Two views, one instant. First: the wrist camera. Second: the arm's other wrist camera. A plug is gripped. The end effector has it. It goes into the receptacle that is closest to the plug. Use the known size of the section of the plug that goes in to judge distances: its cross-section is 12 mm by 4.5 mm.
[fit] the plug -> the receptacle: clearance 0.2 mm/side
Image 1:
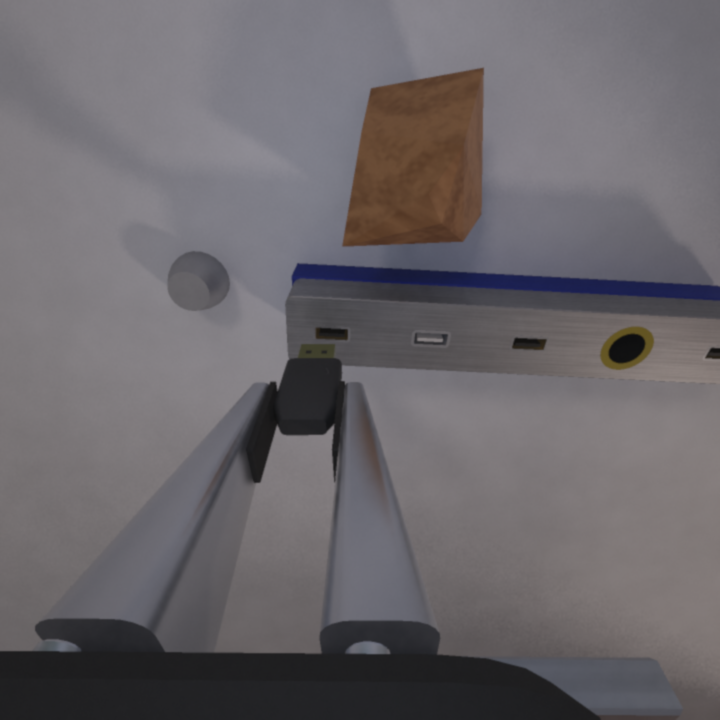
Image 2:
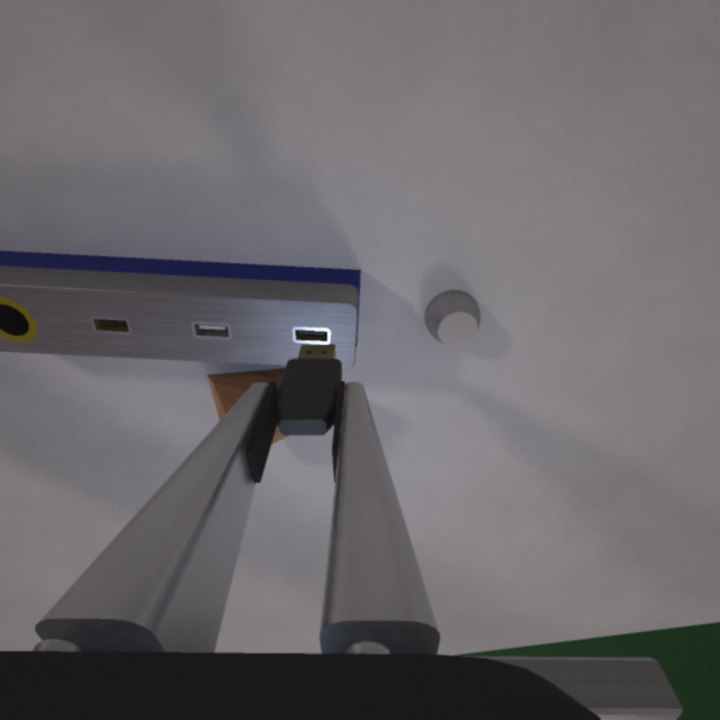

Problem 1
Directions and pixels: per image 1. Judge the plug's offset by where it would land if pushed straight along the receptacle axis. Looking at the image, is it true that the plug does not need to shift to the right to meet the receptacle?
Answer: No

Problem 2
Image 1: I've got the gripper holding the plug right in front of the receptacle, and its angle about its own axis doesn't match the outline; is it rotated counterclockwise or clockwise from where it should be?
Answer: It's rotated 3.7° counterclockwise from where it should be.

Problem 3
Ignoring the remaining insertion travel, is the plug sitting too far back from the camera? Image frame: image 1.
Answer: Yes.

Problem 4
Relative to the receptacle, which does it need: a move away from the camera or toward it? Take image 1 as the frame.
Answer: toward

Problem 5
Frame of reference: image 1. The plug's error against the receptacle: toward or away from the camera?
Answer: Away
